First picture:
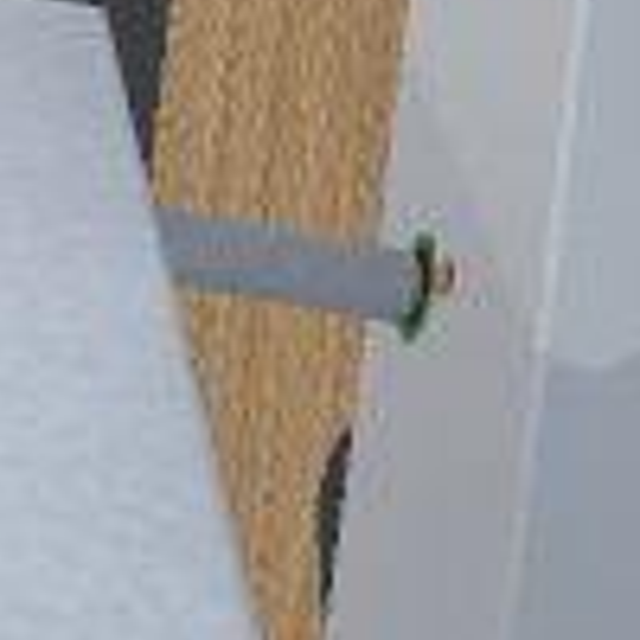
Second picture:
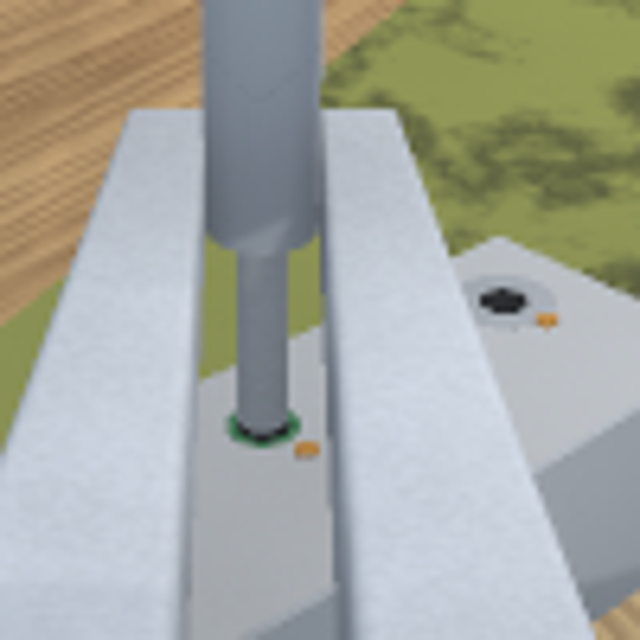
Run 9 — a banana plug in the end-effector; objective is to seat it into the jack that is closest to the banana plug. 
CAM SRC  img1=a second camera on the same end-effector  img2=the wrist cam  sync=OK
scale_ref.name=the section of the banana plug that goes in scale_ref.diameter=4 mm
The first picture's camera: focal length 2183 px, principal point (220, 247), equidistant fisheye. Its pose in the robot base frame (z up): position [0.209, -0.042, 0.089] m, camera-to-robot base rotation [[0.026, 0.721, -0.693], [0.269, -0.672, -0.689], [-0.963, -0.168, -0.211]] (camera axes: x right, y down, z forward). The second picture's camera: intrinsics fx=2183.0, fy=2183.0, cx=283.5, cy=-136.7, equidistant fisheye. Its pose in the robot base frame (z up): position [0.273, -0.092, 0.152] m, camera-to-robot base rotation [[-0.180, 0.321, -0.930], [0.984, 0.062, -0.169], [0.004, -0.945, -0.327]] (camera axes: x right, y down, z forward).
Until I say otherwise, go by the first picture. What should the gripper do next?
It's lined up and straight, so push it straight in.
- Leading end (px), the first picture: (413, 288)
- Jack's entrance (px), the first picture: (416, 288)
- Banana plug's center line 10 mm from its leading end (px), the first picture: (232, 256)
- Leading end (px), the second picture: (262, 424)
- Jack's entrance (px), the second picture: (263, 426)
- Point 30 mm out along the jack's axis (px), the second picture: (263, 85)
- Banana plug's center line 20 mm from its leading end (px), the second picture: (262, 203)
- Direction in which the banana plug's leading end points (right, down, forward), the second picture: [0.00, 0.94, 0.33]
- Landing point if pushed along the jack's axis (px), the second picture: (262, 425)
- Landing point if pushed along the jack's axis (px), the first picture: (416, 289)
